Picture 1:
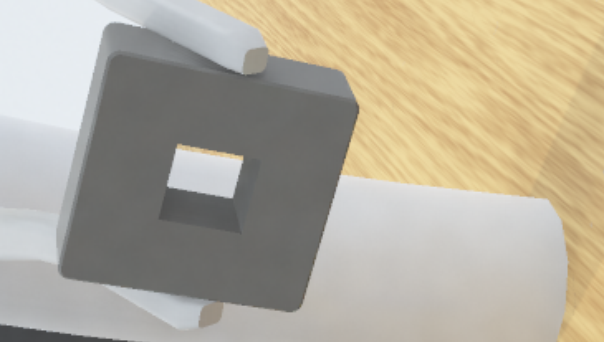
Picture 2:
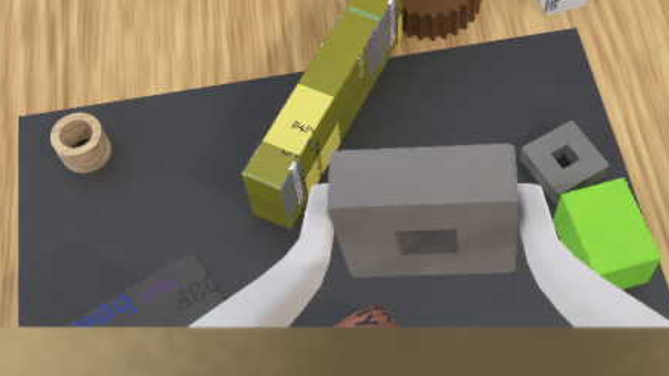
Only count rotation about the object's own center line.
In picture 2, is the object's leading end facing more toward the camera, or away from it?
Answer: away

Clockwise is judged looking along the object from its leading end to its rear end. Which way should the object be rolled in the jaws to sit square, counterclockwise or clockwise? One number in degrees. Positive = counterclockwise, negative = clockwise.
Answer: 4.8

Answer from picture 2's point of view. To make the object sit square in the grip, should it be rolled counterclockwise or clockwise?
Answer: clockwise
